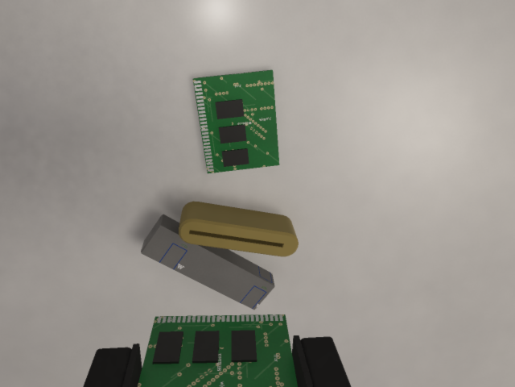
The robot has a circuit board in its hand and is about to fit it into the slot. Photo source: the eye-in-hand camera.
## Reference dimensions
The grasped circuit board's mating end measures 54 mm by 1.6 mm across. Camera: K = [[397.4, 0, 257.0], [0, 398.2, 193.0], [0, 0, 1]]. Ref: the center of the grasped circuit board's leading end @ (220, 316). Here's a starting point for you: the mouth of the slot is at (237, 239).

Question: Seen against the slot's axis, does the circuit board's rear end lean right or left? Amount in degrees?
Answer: Left, 2°
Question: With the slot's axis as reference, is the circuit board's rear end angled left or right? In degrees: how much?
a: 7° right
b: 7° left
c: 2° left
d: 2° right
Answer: c
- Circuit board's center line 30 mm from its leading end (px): (218, 376)
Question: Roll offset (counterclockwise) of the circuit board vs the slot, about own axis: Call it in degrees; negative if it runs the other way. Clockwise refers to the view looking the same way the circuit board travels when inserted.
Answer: 11
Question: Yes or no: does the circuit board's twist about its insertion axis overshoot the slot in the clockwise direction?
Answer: No
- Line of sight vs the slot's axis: 31°
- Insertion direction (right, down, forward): [-0.09, -0.42, 0.90]
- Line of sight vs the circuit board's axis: 42°
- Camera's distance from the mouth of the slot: 22.9 cm
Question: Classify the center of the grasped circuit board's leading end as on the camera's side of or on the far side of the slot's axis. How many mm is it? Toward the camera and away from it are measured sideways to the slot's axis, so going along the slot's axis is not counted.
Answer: Camera's side, 3.2 mm
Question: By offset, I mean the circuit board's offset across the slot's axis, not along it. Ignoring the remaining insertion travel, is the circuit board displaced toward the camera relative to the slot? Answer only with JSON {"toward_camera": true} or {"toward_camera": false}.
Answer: {"toward_camera": true}
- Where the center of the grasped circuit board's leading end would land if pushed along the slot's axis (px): (220, 235)
